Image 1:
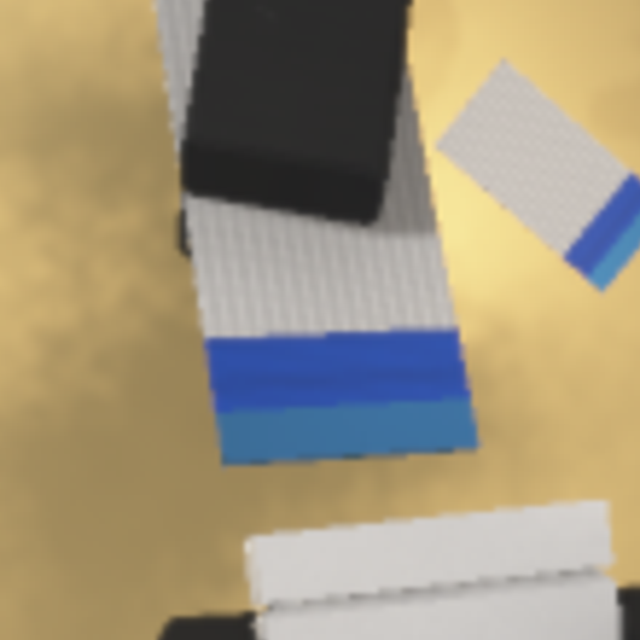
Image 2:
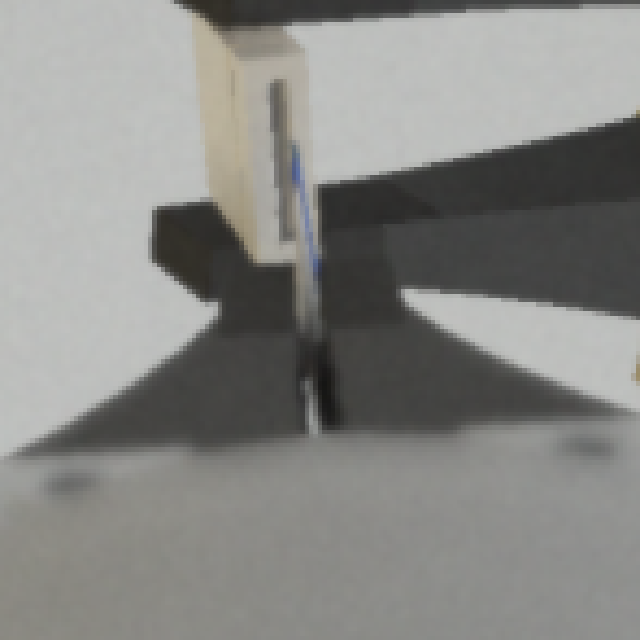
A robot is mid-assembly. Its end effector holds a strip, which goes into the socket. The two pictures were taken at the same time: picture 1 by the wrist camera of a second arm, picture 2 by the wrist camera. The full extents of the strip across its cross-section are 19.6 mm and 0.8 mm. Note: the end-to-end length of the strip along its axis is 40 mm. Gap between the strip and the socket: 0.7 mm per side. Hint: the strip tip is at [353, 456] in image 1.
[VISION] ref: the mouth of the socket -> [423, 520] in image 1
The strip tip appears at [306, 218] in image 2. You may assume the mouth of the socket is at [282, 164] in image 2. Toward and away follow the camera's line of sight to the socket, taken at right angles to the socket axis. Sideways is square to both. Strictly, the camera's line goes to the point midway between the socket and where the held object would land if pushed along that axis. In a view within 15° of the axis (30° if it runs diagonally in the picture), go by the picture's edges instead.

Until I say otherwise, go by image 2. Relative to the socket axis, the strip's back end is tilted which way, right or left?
left

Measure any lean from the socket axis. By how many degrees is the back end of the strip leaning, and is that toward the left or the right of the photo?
15°, toward the left.

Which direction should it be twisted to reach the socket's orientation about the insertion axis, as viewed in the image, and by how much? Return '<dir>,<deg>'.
clockwise,5

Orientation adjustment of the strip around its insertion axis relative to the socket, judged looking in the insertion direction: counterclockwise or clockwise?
clockwise

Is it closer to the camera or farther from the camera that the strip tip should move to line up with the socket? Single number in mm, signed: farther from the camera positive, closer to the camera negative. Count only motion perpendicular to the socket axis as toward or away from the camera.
-5

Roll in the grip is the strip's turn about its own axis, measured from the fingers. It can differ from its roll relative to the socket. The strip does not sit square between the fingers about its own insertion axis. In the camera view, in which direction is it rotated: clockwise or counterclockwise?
Counterclockwise

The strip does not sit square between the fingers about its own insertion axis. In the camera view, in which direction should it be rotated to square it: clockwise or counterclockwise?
Clockwise
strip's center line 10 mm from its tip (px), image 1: [332, 335]
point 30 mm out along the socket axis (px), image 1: [378, 120]
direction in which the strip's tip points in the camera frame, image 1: [0.16, 0.95, -0.26]
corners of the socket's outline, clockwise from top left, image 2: [267, 82], [285, 79], [296, 240], [280, 244]
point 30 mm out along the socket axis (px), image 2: [376, 280]
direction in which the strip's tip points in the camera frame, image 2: [-0.02, -0.52, 0.86]
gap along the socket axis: 5 mm
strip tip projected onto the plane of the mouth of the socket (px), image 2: [292, 200]
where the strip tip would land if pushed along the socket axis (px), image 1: [361, 526]

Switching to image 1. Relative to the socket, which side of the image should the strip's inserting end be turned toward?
Left

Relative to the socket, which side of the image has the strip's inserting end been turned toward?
Right

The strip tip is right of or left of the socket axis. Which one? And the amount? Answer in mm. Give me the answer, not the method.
5 mm left

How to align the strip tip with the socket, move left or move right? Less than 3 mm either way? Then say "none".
right
